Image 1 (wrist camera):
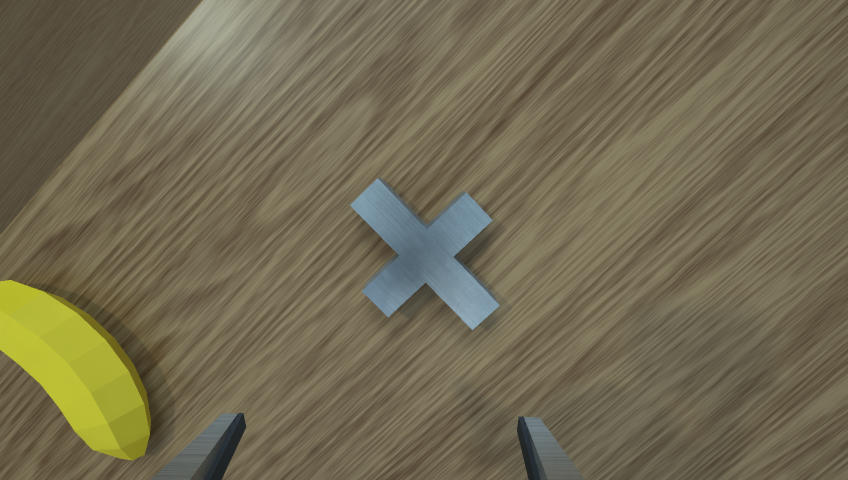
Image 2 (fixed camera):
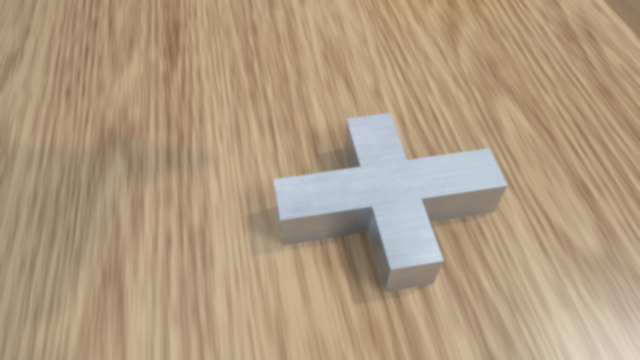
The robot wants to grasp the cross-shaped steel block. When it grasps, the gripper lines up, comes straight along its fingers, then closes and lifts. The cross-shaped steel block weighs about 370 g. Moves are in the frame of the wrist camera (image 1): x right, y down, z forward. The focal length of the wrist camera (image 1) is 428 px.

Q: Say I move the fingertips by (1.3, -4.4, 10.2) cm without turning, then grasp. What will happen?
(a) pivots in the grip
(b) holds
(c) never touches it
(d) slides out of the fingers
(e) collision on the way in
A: b
